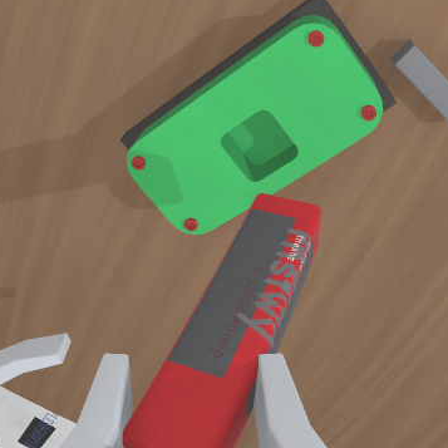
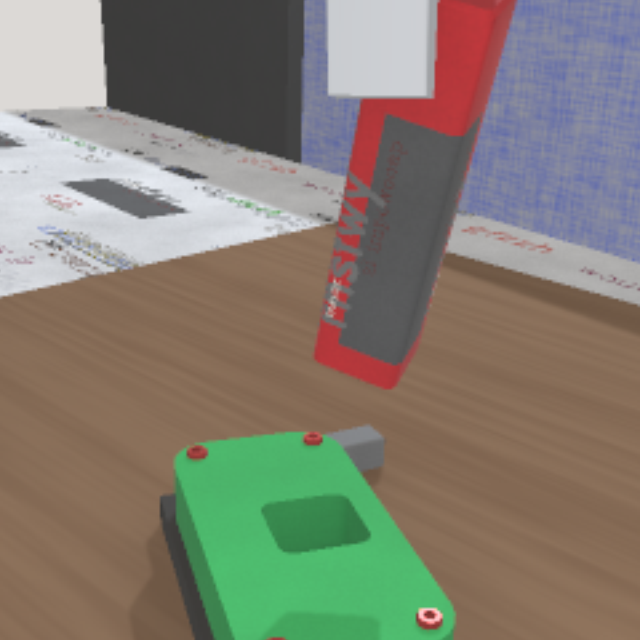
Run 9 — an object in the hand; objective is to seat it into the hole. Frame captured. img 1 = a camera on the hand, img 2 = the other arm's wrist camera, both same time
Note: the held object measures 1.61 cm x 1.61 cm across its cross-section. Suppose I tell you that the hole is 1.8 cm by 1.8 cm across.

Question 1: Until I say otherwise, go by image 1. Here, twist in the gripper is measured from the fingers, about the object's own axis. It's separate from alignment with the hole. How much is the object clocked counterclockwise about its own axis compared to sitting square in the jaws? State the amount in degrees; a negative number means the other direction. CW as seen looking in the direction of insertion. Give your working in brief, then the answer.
Across its tip, its midline runs from (259, 215) to (317, 228)
Square in the fingers, that would run from (259, 213) to (316, 230)
So it's rolled about 4° counterclockwise
=> 4
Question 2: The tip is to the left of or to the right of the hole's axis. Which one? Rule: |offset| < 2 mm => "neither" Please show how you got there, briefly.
Tip at (288, 221), hole at (259, 146)
Gap along the axis ≈ 32.2 mm
Pushed straight in, it lands at (291, 165)
Its miss has a component of 34.5 px right
Scale that way ≈ 3.41 px/mm
Offset = 34.5 / 3.41 = 10.1 mm
=> right
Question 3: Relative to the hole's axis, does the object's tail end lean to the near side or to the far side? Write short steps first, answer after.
If it were straight, the object would be seen about 31° from end-on
It's seen about 45° from end-on
Its tail end leans 45 - 31 = 14° to the far side, so its tip points to the near side
=> far side
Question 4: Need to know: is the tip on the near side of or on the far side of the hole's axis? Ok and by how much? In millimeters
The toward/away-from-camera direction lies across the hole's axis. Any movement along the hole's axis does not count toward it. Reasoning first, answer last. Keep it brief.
Image 1: tip at (288, 221), hole at (259, 146)
Image 2: tip at (366, 354), hole at (315, 522)
Let g be the gap along the axis, d the offset away from image 1's camera, and s the offset to the right in image 1
s ≈ 10.1 mm
In image 1 it looks 16.4 mm out along the axis: 0.4 g + 0.91 d - 0.07 s = 16.4
In image 2 it looks 31.0 mm out along the axis: 0.84 g - 0.22 d + 0.5 s = 31.0
Solving: g = 32.1 mm, d = 4.7 mm
=> far side, 4.7 mm
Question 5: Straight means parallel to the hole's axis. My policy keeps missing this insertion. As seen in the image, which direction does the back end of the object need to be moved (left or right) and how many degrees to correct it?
Right, 13 degrees
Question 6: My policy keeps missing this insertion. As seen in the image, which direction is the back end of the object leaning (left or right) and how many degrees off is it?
Left, 13 degrees
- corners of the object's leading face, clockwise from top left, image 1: (259, 192), (319, 205), (314, 249), (259, 236)
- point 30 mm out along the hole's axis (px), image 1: (249, 195)
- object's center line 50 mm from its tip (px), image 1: (205, 395)
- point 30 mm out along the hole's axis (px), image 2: (320, 379)
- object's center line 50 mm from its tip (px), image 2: (426, 99)
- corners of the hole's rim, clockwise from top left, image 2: (257, 504), (344, 492), (375, 540), (282, 555)
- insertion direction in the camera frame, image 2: [-0.06, 0.90, 0.42]
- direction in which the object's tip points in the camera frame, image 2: [-0.18, 0.72, 0.67]
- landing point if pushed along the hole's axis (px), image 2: (357, 503)
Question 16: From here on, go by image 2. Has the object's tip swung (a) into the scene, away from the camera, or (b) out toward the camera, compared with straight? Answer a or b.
a
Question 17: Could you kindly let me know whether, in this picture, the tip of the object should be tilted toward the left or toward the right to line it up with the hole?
The tip should be tilted toward the right.
